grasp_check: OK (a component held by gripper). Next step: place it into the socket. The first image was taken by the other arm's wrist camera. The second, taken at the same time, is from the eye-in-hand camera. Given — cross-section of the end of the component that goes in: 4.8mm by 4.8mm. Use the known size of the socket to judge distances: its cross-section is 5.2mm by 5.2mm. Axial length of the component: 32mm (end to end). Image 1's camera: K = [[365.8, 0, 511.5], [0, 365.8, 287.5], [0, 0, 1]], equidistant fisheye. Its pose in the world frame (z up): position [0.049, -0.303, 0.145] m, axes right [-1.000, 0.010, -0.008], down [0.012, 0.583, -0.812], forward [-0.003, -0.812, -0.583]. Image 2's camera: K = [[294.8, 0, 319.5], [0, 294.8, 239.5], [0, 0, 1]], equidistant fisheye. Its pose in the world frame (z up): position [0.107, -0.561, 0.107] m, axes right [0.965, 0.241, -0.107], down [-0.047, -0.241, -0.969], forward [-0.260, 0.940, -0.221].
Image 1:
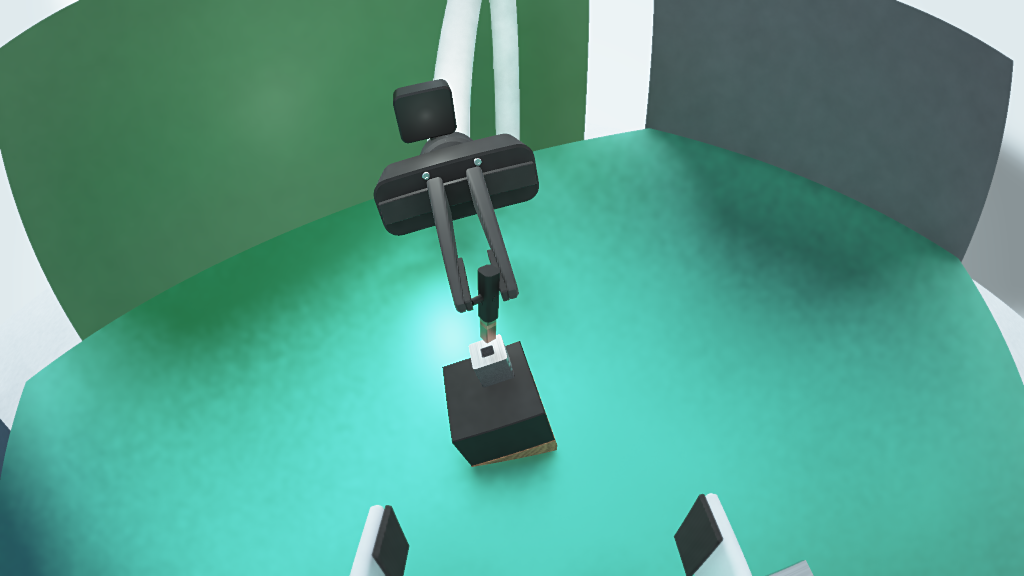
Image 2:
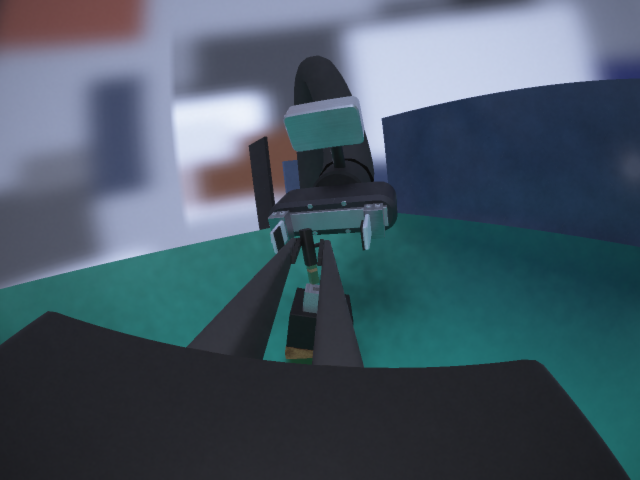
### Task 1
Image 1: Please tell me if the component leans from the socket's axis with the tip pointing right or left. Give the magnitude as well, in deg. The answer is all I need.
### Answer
left, 17°

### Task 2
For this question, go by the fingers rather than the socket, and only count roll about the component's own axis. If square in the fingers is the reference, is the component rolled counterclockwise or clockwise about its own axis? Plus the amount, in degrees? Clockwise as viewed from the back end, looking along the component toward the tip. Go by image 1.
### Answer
Can't tell exactly from this view: probably between 18° counterclockwise and 46° counterclockwise. A closer look or another angle would help.

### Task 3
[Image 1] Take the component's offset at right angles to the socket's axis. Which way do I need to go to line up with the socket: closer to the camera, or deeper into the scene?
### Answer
Closer to the camera.

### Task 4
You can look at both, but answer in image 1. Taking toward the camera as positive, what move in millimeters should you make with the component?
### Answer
2.0 mm

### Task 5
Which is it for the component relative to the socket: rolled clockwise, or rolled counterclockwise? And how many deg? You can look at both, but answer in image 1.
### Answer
Can't tell exactly from this view: probably between 8° counterclockwise and 35° counterclockwise. A closer look or another angle would help.
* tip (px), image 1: x=487, y=338
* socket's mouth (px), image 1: x=487, y=351
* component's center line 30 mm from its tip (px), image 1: x=488, y=274
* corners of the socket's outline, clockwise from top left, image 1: x=480, y=348, x=492, y=344, x=494, y=353, x=482, y=358
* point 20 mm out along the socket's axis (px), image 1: x=471, y=315
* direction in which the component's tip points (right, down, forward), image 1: [-0.05, 0.81, 0.59]
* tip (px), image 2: x=314, y=282
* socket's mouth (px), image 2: x=317, y=289
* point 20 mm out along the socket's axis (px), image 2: x=321, y=257
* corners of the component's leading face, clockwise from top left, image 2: x=309, y=283, x=316, y=280, x=319, y=282, x=312, y=285
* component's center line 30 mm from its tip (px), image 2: x=305, y=232
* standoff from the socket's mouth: 4.6 mm
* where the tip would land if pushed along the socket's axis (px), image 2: x=313, y=290
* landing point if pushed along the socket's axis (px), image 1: x=491, y=345

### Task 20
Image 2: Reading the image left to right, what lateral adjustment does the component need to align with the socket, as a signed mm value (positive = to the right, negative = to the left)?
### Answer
+2.1 mm

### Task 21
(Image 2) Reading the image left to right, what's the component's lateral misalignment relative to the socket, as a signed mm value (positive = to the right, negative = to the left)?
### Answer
-2.1 mm
